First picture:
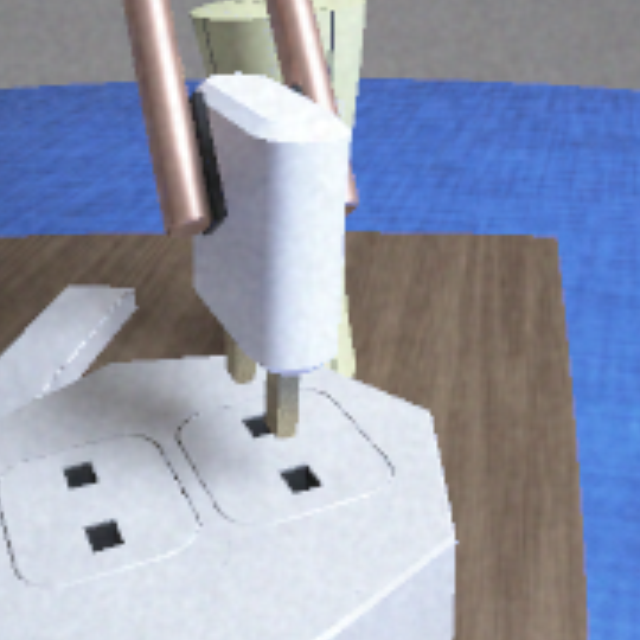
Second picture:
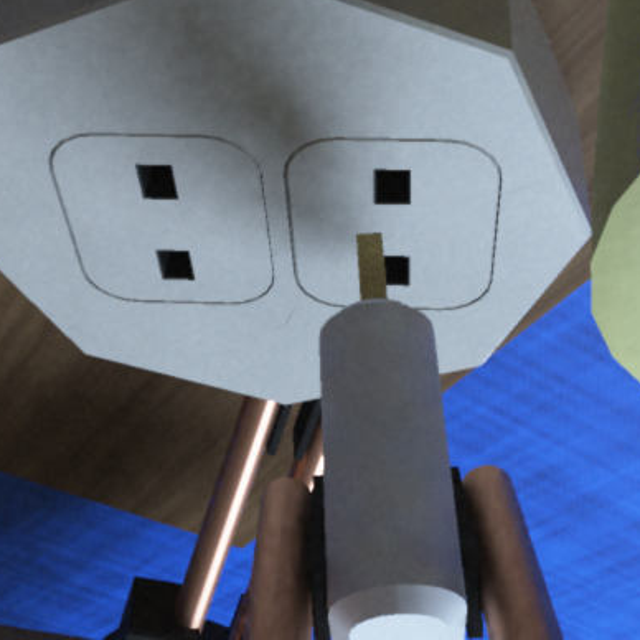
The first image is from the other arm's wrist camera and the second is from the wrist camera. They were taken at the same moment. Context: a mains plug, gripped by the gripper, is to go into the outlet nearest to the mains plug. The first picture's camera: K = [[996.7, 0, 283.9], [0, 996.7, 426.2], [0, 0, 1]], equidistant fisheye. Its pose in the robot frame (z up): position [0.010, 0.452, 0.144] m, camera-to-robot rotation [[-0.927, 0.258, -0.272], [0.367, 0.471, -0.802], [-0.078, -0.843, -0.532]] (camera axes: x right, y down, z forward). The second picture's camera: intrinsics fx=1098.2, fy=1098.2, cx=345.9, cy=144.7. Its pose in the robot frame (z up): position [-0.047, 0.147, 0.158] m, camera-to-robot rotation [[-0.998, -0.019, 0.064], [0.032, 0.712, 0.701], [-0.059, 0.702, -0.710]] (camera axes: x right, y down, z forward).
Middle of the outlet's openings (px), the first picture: [279, 450]
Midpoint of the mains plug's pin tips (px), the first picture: [259, 403]
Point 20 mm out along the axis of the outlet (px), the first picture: [271, 364]
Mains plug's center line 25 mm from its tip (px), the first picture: [262, 286]
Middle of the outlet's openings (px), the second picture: [392, 230]
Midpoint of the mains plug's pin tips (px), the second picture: [371, 285]
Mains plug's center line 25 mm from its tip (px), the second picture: [381, 420]
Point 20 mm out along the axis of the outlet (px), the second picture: [388, 325]
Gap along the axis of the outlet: 12.1 mm
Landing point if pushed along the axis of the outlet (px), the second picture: [374, 229]
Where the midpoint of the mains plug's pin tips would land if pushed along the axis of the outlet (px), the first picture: [265, 454]

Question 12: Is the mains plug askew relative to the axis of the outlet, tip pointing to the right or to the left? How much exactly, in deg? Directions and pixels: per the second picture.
6° left

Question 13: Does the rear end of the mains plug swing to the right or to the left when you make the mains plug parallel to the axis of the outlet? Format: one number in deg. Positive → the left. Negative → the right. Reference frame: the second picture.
+6

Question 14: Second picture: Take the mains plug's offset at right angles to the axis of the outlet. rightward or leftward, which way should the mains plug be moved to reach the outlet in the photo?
rightward

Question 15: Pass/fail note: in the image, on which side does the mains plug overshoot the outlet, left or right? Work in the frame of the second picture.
Left

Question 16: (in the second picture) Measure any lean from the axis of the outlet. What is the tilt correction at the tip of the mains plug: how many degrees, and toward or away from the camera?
2° away from the camera

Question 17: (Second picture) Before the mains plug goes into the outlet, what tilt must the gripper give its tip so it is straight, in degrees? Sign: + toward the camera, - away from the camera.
-2°
